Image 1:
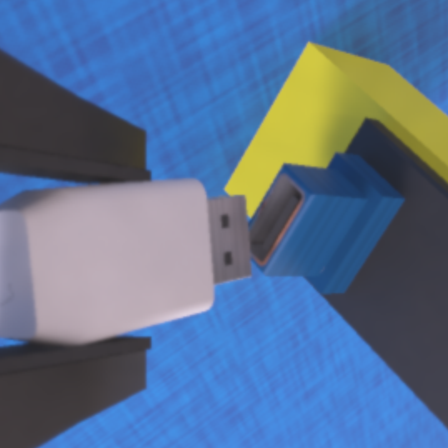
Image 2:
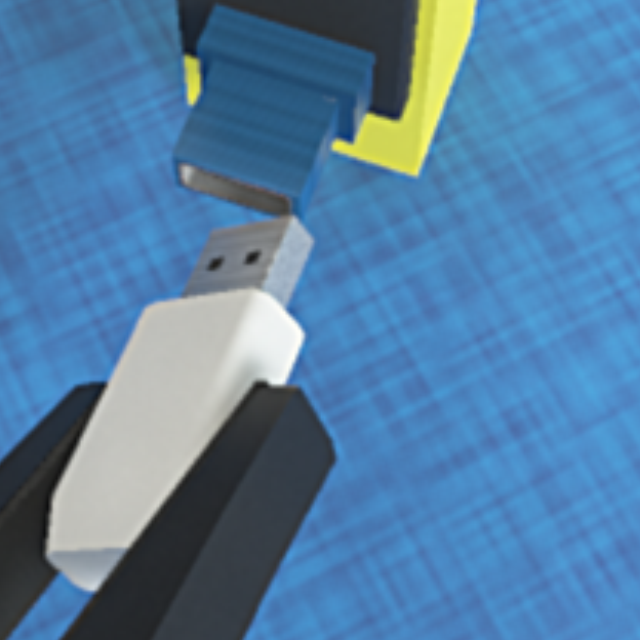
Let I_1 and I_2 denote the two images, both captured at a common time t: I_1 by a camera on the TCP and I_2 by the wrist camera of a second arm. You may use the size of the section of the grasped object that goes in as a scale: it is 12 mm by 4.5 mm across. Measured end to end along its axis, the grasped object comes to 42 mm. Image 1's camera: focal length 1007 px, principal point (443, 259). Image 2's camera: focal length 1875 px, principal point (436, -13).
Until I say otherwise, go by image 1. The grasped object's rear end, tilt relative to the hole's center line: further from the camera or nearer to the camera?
Nearer
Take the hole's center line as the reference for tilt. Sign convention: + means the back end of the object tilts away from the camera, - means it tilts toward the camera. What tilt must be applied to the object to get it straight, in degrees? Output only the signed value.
+9
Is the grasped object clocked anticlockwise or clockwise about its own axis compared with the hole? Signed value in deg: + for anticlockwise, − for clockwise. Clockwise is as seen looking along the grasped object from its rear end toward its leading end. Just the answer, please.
39
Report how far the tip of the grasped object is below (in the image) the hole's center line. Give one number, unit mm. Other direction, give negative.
2.6
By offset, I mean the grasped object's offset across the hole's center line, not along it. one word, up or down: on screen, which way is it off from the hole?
down
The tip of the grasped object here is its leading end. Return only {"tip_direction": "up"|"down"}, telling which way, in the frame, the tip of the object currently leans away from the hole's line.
{"tip_direction": "up"}
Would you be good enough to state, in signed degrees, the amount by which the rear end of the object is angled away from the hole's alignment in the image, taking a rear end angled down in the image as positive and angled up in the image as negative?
+7°
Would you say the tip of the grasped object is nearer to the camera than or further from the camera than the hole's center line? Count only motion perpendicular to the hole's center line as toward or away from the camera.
Further
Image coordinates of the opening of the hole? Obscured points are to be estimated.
(272, 219)
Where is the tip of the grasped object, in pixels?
(237, 236)
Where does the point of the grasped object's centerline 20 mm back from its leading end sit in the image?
(145, 251)
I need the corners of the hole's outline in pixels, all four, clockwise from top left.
(283, 175), (303, 196), (262, 264), (242, 242)
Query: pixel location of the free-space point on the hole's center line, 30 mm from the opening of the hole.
(106, 210)
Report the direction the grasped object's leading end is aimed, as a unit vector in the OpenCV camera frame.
[0.40, -0.12, 0.91]
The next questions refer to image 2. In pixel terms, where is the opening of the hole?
(236, 191)
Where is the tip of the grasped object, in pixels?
(263, 234)
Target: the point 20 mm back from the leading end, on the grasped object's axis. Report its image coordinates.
(197, 380)
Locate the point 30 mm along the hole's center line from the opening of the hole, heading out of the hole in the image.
(130, 436)
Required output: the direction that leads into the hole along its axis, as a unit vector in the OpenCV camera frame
[0.31, -0.79, 0.53]
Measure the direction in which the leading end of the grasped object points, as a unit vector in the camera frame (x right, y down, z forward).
[0.28, -0.68, 0.68]
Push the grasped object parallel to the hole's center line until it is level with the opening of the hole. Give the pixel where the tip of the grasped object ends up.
(273, 210)
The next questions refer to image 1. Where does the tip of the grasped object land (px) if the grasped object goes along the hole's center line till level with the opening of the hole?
(252, 236)
